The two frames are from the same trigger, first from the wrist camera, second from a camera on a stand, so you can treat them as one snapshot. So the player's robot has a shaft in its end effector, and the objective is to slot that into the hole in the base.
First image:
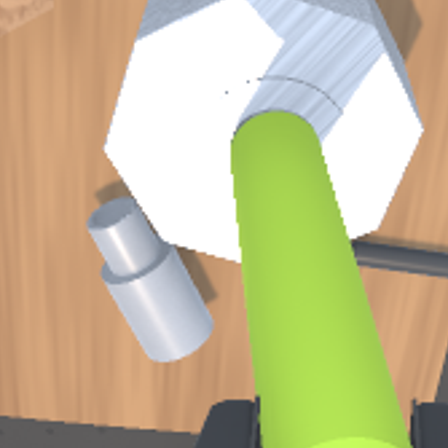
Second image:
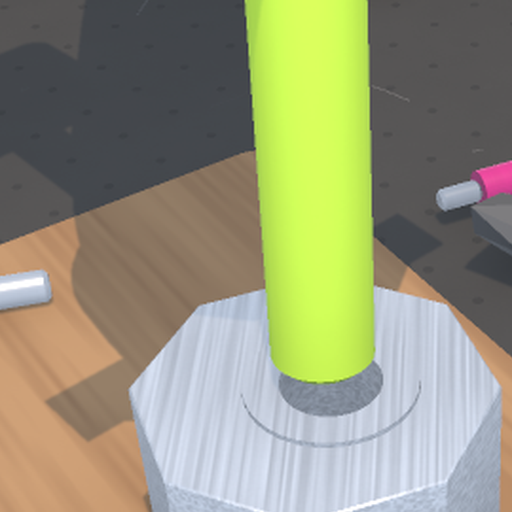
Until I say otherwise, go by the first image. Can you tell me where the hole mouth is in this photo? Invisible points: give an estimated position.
(274, 149)
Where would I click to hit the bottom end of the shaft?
(274, 150)
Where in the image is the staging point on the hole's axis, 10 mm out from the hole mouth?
(274, 172)
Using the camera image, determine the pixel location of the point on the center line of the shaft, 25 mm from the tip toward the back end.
(285, 205)
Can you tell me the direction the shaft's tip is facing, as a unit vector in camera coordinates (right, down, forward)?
[-0.11, -0.47, 0.87]
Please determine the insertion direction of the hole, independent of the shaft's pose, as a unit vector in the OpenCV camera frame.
[-0.03, -0.53, 0.85]
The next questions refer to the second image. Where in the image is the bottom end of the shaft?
(323, 360)
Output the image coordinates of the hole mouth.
(331, 381)
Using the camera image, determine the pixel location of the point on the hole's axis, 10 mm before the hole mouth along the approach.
(327, 339)
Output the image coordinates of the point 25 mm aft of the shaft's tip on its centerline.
(317, 243)
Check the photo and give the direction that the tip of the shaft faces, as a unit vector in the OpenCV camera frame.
[-0.01, 0.80, 0.60]
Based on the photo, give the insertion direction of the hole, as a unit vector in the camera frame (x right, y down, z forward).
[0.01, 0.73, 0.68]
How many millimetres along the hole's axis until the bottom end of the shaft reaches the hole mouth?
3.9 mm
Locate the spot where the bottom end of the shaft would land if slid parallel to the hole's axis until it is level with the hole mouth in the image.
(324, 376)
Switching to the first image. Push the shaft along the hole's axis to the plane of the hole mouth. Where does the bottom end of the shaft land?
(274, 141)
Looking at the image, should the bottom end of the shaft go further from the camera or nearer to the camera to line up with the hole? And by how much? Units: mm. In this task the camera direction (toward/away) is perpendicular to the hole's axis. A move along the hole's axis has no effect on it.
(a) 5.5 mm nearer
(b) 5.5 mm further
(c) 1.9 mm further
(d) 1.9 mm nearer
c
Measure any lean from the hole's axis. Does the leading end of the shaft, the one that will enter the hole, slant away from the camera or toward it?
away
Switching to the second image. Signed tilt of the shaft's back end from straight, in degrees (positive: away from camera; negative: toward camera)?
+5°
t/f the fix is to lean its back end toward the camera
true
